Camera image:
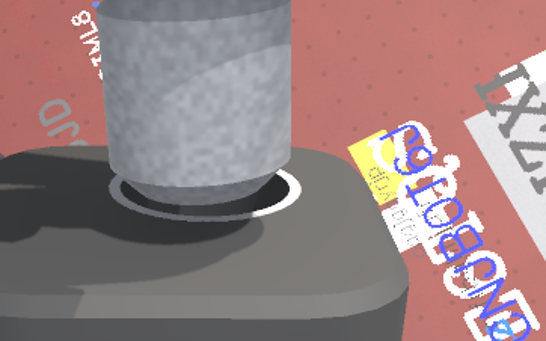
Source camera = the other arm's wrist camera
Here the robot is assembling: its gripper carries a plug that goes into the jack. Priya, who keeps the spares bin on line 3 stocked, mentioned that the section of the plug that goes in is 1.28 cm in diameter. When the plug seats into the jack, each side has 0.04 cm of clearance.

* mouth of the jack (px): x=204, y=186
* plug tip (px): x=200, y=183
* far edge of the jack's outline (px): x=205, y=160
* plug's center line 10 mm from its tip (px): x=194, y=36
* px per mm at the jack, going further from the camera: 4.2
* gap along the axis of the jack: 3.0 mm
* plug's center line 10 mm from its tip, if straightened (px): x=203, y=36
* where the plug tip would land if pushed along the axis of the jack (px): x=200, y=224
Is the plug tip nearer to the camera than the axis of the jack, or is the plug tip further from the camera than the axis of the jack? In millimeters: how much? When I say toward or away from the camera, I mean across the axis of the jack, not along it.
8.2 mm nearer
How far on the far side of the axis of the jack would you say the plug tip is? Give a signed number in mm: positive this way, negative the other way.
-8.2
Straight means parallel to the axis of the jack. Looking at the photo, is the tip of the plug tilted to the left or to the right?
To the right.
